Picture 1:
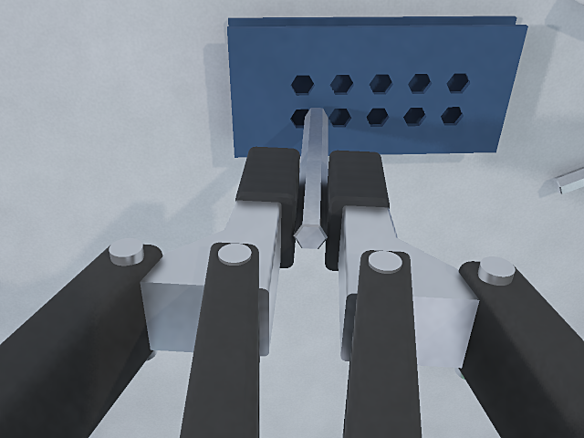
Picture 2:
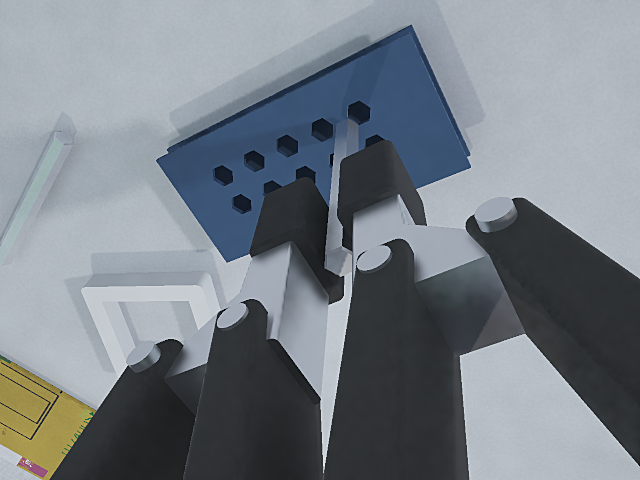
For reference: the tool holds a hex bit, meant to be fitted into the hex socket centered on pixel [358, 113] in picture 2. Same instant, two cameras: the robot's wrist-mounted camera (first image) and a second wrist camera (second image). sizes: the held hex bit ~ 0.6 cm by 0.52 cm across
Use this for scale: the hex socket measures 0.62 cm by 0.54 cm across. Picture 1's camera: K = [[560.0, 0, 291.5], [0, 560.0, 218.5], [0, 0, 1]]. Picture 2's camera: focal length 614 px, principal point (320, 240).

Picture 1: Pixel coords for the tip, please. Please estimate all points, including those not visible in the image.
(316, 116)

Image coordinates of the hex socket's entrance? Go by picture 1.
(301, 118)

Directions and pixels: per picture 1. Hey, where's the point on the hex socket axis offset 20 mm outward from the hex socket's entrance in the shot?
(308, 156)

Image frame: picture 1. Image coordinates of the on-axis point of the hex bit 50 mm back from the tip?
(311, 220)

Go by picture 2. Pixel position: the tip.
(347, 129)

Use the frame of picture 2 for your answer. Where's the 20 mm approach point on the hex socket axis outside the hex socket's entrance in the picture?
(345, 147)

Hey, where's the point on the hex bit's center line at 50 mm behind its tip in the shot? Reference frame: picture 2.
(341, 244)

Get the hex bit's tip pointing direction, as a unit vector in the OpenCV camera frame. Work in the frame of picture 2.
[0.06, -0.53, 0.84]

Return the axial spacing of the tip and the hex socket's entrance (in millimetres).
3 mm

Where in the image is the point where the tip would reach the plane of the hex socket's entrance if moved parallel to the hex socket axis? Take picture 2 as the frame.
(348, 125)

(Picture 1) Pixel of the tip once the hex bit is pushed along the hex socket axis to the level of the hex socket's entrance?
(315, 112)

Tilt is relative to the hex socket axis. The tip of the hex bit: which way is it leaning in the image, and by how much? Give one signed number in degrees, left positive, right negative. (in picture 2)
7°

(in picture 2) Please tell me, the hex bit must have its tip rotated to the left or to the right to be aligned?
To the right.

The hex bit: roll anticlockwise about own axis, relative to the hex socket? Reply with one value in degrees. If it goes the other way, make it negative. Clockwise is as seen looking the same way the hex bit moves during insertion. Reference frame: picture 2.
-1

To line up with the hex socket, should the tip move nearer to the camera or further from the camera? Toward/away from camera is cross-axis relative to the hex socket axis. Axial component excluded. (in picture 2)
nearer

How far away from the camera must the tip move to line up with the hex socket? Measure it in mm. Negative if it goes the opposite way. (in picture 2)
-4

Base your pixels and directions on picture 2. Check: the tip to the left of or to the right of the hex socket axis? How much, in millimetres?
left, 1 mm

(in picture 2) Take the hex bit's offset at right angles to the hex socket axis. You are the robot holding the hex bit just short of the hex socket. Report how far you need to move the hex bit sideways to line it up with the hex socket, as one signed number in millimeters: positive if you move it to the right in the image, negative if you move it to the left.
+1 mm

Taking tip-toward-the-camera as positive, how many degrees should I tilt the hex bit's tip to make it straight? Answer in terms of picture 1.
5 degrees

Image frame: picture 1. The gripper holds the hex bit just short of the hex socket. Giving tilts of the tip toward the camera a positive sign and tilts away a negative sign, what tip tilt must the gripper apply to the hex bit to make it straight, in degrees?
+5°
